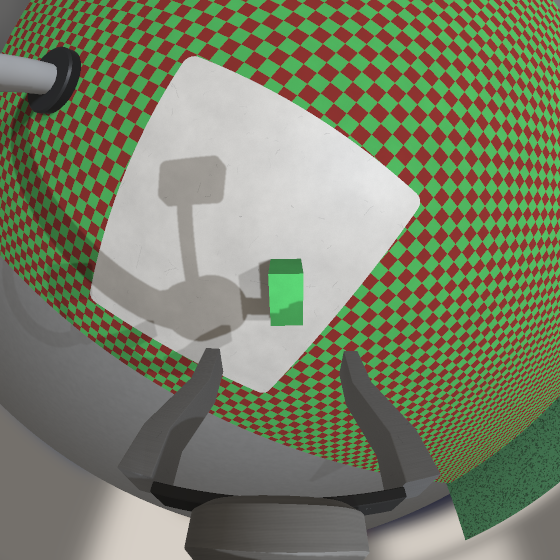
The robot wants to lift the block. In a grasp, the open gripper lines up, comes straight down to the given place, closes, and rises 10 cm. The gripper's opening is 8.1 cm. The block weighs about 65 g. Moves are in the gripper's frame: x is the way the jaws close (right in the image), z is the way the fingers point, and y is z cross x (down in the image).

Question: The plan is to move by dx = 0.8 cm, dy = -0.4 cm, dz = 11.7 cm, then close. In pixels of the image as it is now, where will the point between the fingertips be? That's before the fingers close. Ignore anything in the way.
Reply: [290, 284]

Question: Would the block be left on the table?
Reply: No.

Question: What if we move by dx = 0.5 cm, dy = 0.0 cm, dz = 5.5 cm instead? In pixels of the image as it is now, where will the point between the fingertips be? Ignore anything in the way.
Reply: [288, 319]

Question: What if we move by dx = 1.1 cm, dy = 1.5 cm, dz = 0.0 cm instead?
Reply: [297, 378]

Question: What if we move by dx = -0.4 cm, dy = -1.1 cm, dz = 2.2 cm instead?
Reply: [276, 331]

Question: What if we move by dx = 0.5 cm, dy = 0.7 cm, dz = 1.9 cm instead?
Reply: [288, 353]

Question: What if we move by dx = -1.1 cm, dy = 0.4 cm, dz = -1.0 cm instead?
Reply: [264, 377]

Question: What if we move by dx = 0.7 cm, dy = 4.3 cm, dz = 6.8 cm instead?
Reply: [289, 349]

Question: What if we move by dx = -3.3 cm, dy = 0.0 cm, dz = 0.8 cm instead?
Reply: [234, 354]

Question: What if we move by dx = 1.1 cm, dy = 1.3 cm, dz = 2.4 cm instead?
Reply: [295, 355]
